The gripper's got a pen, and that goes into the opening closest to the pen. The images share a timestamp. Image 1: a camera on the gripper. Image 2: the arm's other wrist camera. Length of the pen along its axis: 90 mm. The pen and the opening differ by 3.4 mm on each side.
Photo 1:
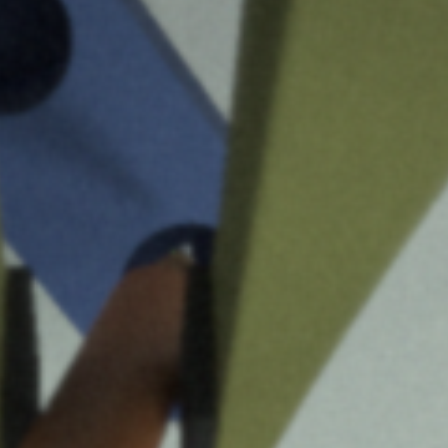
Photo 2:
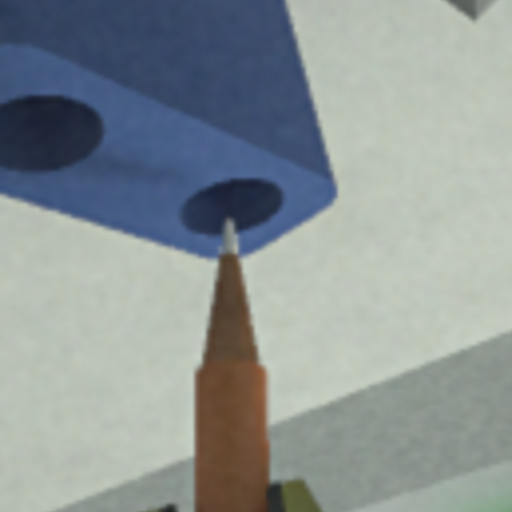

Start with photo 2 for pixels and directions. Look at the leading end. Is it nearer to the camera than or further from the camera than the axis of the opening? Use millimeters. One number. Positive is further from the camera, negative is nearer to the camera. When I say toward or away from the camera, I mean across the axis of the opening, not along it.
-6.9
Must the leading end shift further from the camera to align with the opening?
Yes
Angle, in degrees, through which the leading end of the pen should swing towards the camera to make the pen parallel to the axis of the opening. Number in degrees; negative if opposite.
-0.5
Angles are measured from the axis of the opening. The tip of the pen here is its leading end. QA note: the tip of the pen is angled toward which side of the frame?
Right
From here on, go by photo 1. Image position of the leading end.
x=185, y=248
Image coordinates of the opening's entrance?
x=188, y=290
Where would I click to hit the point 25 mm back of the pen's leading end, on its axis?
x=153, y=318
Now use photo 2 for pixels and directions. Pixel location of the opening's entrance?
x=231, y=208
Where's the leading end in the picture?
x=229, y=221
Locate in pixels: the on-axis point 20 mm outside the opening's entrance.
x=257, y=322
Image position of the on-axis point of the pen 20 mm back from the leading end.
x=230, y=347
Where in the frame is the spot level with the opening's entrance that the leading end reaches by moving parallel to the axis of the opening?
x=221, y=186
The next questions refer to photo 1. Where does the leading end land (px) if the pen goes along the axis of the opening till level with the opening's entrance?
x=183, y=235
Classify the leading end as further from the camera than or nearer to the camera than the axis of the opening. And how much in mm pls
Nearer, 7.0 mm
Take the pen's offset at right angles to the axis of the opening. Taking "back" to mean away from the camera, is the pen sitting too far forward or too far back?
too far forward
